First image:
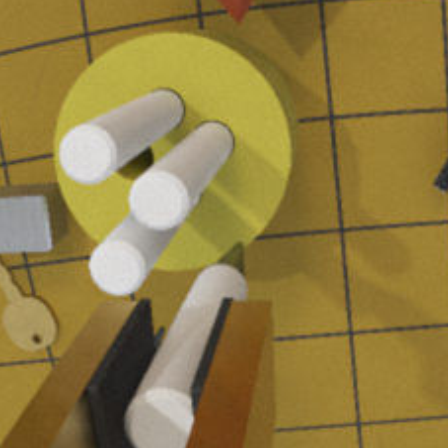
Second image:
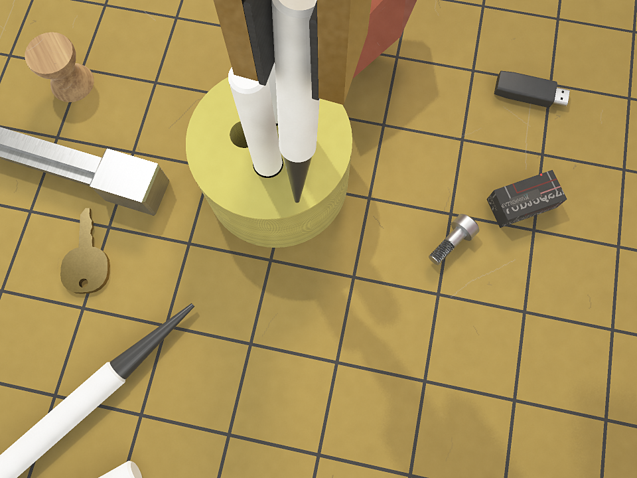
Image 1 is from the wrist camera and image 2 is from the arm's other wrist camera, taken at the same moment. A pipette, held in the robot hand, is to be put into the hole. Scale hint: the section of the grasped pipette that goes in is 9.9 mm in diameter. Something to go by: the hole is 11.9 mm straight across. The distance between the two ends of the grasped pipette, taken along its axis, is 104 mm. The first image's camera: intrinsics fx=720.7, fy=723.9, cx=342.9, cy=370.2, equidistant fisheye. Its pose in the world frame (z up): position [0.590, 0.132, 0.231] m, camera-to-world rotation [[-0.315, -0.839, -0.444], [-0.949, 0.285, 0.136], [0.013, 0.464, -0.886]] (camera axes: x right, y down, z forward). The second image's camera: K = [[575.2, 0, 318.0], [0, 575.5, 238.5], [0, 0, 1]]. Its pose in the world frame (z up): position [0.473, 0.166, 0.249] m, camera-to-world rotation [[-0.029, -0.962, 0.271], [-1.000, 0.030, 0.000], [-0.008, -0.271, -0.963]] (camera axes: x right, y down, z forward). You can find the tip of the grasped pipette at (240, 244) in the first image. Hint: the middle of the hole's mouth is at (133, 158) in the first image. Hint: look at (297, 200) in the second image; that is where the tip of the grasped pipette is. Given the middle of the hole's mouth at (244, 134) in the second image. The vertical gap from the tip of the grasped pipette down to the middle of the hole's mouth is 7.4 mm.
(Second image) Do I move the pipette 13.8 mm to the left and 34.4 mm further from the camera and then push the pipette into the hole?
No. Swing the pipette's rear end 4° to the left and 3° nearer to the camera, pivoting on its tip. Then make that move, and slide it straight in.
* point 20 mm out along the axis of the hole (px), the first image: (111, 174)
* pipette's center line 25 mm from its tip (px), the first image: (229, 269)
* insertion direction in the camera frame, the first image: [-0.01, -0.46, 0.89]
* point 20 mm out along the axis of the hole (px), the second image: (237, 109)
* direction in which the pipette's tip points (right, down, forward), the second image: [-0.04, 0.33, 0.94]
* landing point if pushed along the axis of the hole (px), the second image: (298, 206)
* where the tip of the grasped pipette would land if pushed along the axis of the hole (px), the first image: (243, 236)
